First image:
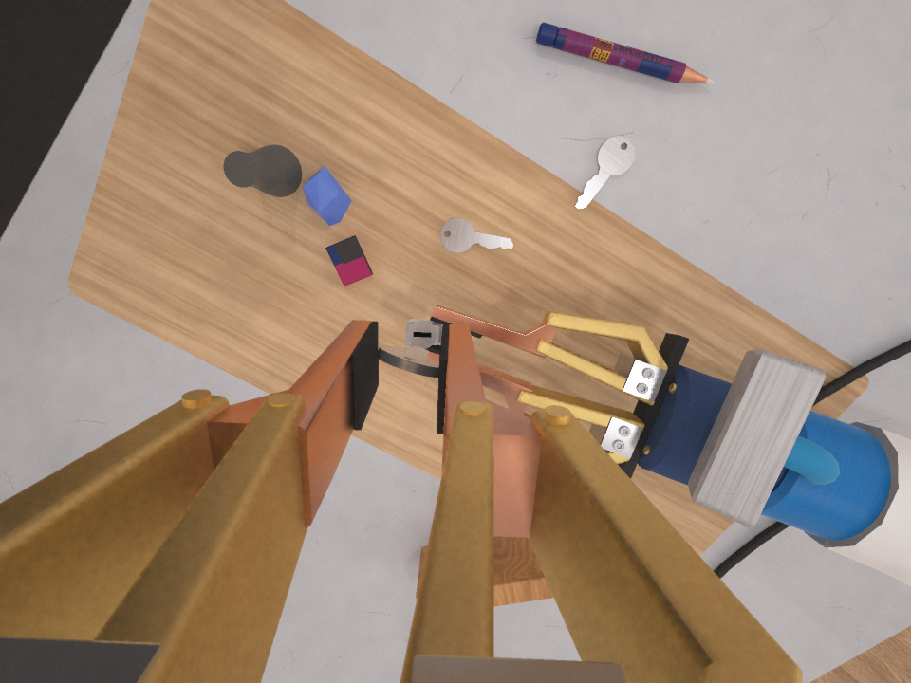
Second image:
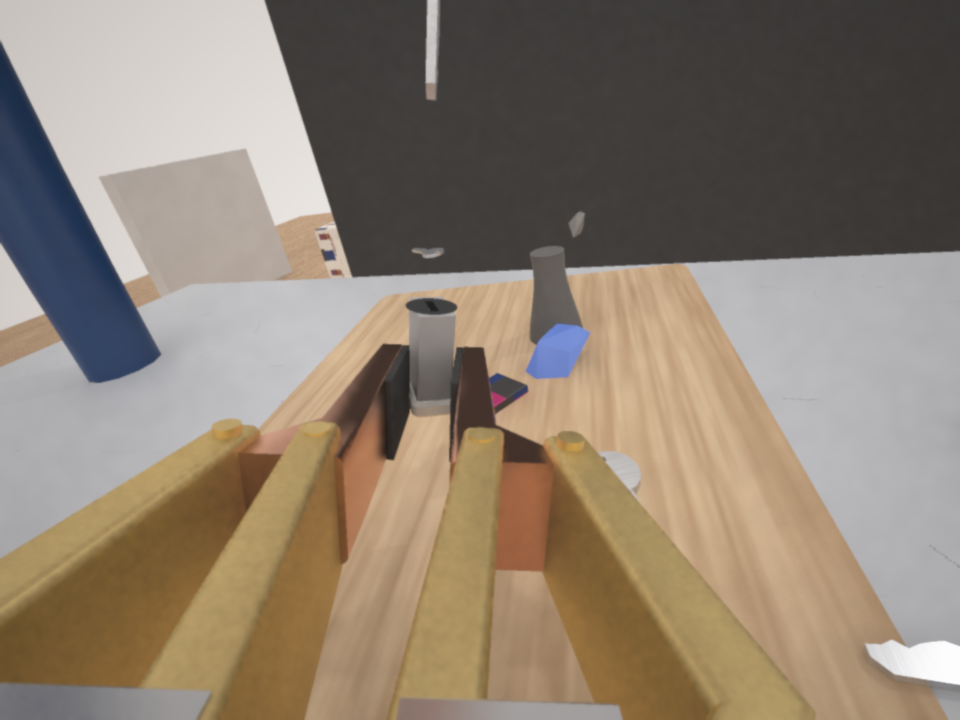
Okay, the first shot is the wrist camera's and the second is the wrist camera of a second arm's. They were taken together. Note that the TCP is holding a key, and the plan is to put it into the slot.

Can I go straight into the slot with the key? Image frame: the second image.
Not yet. Twist the key 16° counterclockwise, as seen from its back end. Move the key 1.6 mm right and 2.1 mm to the far side. Then slide it straight in.
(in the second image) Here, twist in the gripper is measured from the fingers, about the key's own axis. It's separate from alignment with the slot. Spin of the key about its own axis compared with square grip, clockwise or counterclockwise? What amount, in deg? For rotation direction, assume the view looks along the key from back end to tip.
Clockwise, 16°
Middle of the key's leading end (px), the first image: (418, 349)
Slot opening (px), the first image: (422, 334)
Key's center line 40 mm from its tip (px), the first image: (408, 362)
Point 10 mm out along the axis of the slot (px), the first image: (420, 336)
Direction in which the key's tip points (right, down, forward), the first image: [0.00, -0.08, 1.00]
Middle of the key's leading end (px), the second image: (431, 99)
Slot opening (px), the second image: (431, 306)
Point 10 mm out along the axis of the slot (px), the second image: (432, 271)
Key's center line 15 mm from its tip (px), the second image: (433, 23)
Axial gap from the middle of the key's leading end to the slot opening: 51.5 mm
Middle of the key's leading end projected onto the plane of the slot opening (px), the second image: (425, 308)
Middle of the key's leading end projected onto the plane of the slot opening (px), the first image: (425, 338)
